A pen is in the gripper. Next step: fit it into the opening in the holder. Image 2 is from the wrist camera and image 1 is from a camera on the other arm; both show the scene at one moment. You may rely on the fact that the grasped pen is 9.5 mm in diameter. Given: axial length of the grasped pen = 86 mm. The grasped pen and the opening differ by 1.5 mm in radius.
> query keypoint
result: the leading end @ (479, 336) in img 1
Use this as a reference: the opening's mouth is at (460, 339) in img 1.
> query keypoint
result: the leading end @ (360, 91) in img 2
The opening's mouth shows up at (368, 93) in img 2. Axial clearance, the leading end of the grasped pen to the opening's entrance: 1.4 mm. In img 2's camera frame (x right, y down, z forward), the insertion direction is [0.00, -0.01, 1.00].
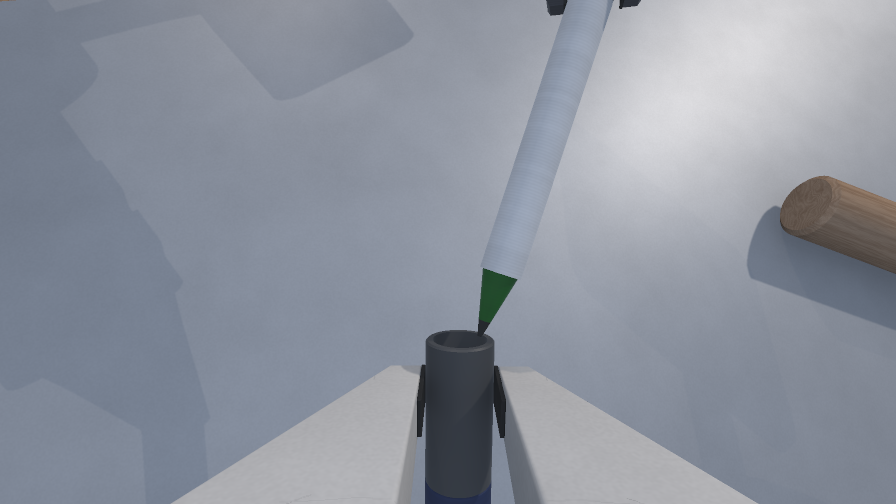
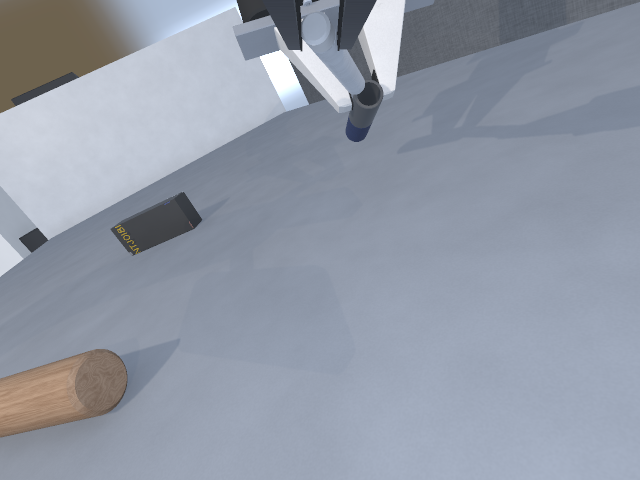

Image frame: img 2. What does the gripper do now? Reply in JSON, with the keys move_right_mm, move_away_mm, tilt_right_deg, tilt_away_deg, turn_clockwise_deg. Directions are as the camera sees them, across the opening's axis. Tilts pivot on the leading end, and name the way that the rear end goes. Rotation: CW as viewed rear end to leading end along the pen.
{"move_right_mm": 4.8, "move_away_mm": 0.5, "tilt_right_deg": 12, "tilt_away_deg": 14, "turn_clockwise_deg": 0}
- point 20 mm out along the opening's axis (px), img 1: (461, 252)
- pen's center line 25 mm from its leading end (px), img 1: (514, 229)
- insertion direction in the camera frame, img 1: [-0.01, 0.99, 0.12]
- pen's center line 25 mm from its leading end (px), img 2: (351, 79)
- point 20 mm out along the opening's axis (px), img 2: (374, 77)
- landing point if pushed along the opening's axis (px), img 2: (360, 92)
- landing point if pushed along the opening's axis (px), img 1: (479, 342)
